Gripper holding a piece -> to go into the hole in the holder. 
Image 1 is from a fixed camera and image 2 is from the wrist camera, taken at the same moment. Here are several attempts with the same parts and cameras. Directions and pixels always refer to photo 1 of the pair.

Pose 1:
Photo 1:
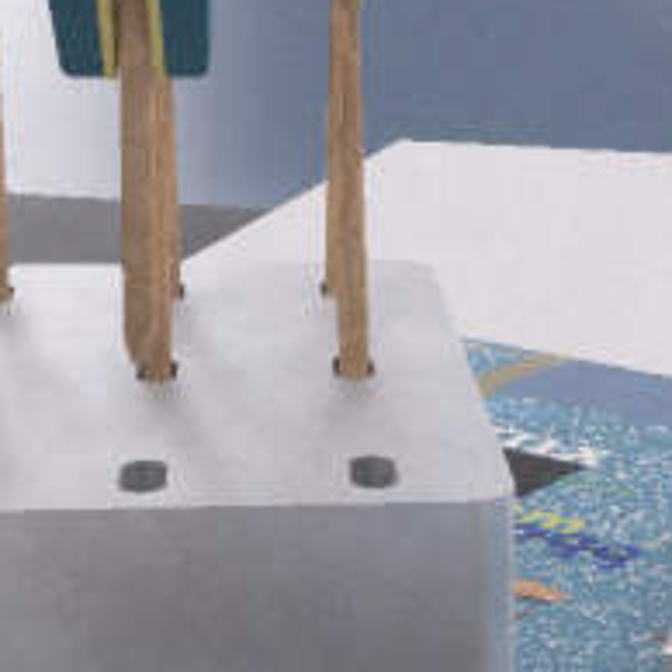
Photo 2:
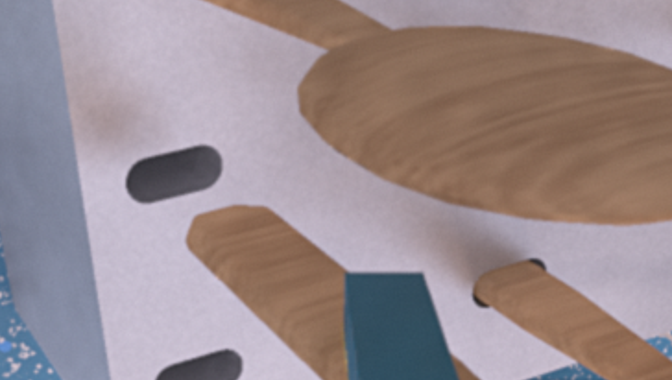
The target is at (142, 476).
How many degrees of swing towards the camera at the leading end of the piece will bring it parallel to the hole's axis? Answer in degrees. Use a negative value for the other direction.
0

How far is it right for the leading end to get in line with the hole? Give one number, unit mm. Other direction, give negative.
0.0

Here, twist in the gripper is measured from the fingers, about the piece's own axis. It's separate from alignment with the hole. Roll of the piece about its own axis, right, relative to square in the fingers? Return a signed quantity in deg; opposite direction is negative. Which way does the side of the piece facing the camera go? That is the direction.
+5

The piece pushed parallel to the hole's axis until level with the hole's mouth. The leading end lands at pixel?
(143, 478)

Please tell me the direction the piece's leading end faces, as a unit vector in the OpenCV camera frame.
[0.00, 0.99, 0.11]

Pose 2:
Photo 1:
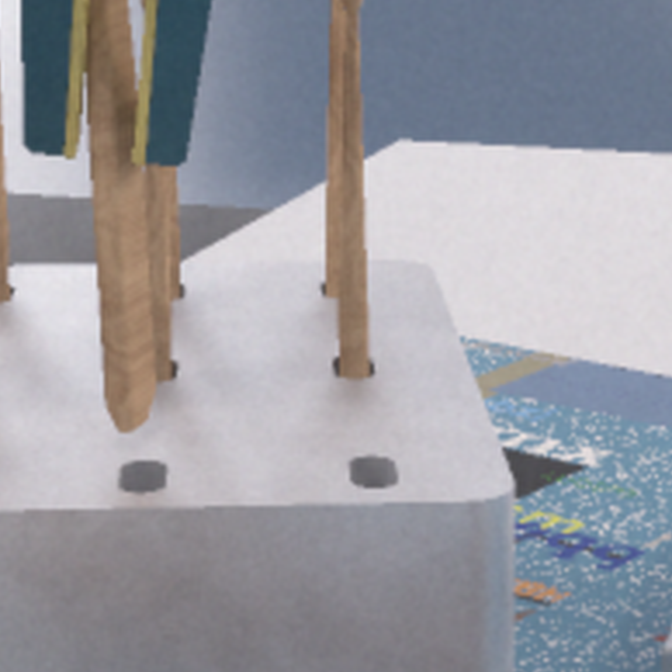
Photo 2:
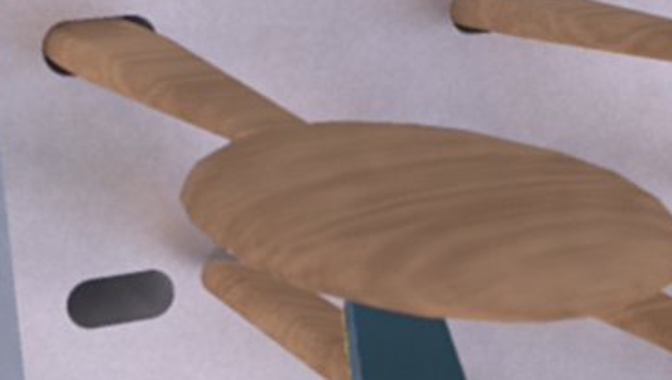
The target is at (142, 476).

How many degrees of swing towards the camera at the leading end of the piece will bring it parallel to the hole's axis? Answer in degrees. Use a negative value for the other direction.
-1

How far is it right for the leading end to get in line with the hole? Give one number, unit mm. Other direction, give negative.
+1.3

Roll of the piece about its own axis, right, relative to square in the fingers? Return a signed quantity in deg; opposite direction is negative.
-19

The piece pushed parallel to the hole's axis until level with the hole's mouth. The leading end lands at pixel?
(132, 445)

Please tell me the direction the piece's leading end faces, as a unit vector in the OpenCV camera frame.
[0.05, 0.99, 0.10]
